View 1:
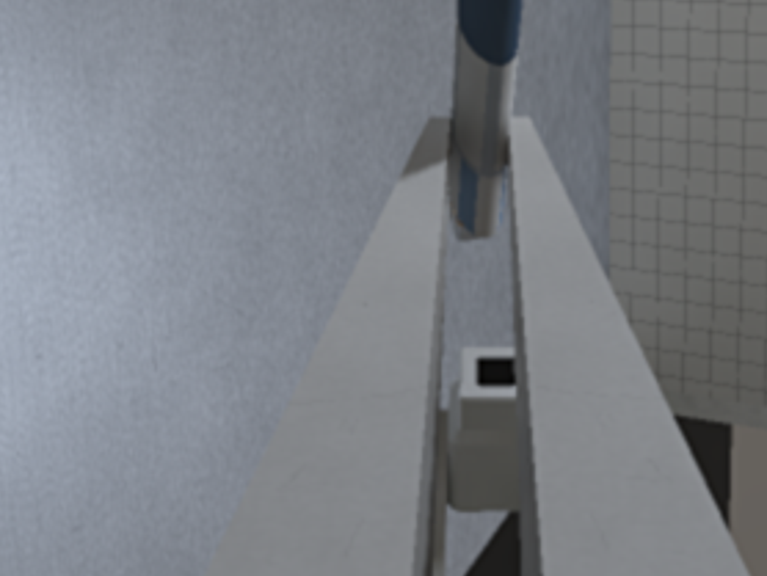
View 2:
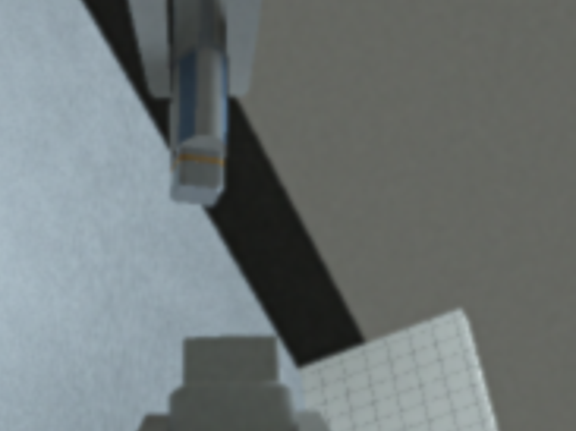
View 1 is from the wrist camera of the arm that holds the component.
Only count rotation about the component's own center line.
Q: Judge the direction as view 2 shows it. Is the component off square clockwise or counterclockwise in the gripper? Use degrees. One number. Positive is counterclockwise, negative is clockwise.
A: -15
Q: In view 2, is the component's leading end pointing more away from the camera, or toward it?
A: Toward
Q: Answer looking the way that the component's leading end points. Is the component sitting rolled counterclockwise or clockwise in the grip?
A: Counterclockwise
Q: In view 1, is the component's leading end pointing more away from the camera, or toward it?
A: Away
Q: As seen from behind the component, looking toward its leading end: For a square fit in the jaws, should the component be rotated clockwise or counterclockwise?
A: Clockwise
